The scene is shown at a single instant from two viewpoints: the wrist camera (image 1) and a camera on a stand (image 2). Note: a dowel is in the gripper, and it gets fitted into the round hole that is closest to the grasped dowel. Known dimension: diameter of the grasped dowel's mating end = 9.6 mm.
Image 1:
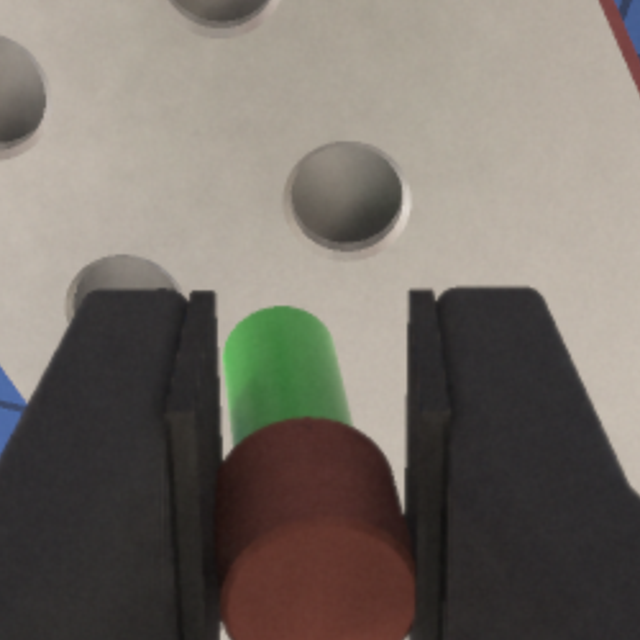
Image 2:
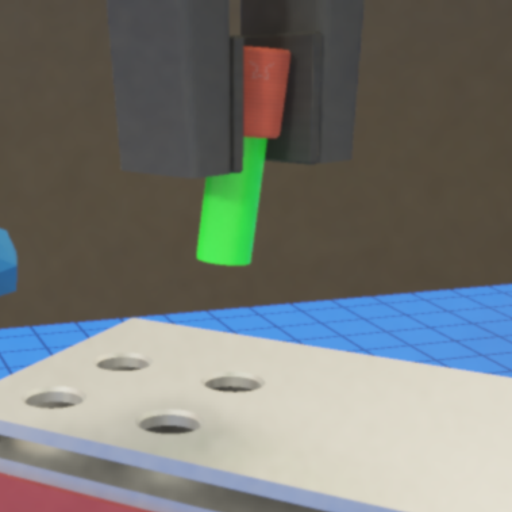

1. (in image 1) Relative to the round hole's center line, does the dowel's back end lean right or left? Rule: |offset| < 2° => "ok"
Right

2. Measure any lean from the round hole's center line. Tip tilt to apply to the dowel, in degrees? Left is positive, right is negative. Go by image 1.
-6.4°

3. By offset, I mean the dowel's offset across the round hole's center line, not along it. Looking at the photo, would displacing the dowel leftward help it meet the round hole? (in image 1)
No

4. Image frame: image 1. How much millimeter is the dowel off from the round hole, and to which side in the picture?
6 mm to the left

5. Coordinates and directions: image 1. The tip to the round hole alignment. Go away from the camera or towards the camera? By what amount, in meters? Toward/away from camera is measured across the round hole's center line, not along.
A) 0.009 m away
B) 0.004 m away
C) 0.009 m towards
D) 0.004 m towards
D

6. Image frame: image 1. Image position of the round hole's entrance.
(346, 202)

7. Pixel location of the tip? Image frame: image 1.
(279, 357)

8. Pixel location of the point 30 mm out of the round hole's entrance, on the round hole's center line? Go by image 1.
(348, 349)

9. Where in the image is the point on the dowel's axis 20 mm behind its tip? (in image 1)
(301, 484)

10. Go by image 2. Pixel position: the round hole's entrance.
(232, 381)

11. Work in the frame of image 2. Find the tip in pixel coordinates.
(223, 259)

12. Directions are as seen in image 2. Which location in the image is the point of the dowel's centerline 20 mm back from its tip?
(238, 142)

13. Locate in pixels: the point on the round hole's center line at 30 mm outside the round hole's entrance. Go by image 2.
(239, 223)

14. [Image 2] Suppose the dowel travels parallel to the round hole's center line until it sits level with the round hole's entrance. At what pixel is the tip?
(218, 392)

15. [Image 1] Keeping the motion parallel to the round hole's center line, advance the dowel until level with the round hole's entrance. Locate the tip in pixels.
(287, 235)

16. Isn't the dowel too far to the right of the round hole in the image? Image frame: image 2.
No
